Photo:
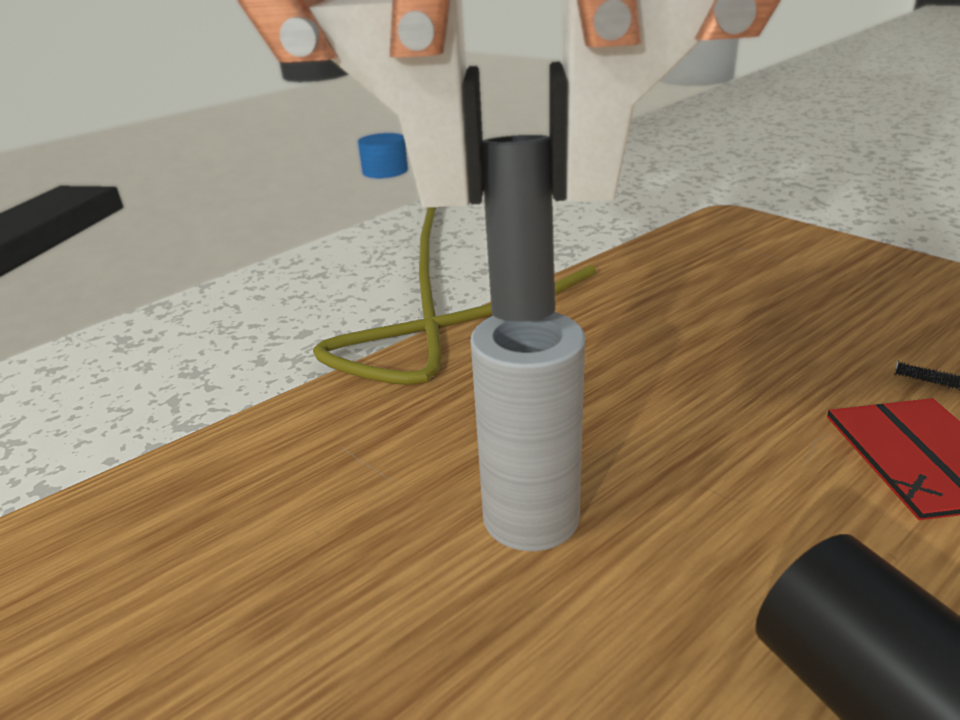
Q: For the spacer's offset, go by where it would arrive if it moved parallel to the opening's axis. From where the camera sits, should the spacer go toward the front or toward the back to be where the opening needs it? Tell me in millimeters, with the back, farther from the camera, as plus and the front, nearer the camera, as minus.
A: -3.7 mm

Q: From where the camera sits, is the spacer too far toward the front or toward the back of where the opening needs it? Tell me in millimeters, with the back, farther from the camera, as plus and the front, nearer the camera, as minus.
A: +3.7 mm

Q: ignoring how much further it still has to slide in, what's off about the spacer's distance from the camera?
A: it's too far

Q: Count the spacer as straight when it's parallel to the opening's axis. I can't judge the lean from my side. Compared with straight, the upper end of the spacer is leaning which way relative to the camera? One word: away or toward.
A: away
